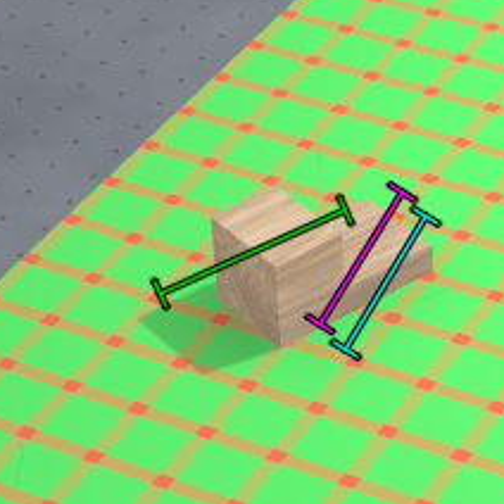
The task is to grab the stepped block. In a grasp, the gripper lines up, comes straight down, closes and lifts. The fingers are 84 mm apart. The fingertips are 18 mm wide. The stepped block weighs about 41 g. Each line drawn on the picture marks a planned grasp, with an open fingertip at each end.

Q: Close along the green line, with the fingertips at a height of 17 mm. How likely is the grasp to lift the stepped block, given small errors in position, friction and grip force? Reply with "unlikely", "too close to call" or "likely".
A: likely
